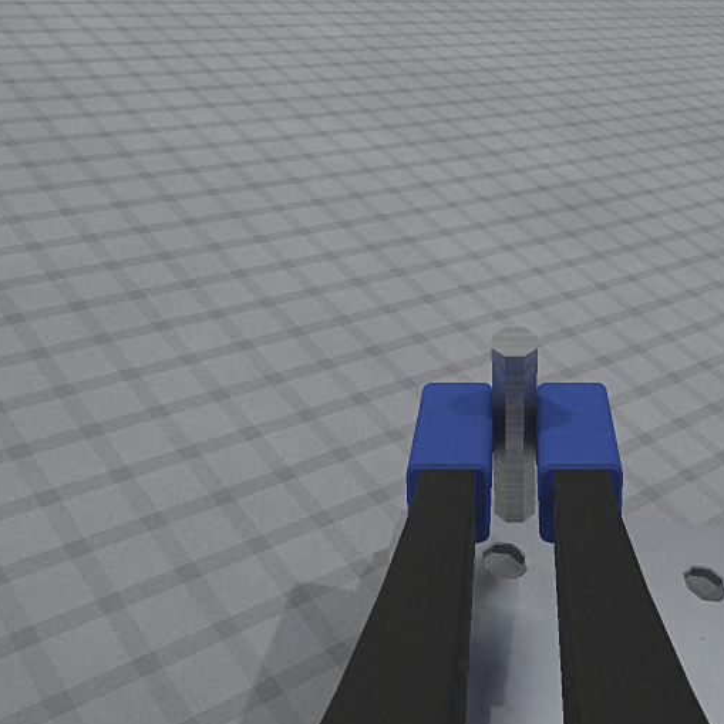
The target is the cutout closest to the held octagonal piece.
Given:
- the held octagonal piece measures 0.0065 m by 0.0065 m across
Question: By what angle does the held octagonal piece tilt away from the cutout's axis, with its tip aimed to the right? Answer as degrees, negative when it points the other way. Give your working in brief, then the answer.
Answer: Tip at (514, 506)
30 mm back along its center line: (514, 364)
If it were straight, that would be at (563, 357)
The difference has a component of 43.6 px to the left
At about 6.86 px/mm, that's 43.6 / 6.86 = 6.4 mm
Its top leans asin(6.4 / 30) = 12° that way, so its tip points to the right
Answer: 12
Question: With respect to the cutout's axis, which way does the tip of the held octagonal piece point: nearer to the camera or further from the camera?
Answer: Further
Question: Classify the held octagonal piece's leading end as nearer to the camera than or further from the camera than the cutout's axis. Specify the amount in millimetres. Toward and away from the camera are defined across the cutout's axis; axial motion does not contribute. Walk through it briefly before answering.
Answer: Tip at (514, 506), cutout at (505, 560)
Gap along the axis ≈ 8.0 mm
Pushed straight in, it lands at (503, 542)
Its miss has a component of 16.3 px further from the camera
Scale that way ≈ 4.41 px/mm
Offset = 16.3 / 4.41 = 3.7 mm
Answer: Further, 3.7 mm
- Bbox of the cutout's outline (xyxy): [483, 543, 526, 577]
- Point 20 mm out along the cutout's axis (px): (536, 466)
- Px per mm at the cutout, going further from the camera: 4.5
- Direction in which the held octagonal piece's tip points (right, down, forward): [0.00, 0.83, 0.56]
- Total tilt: 15 degrees
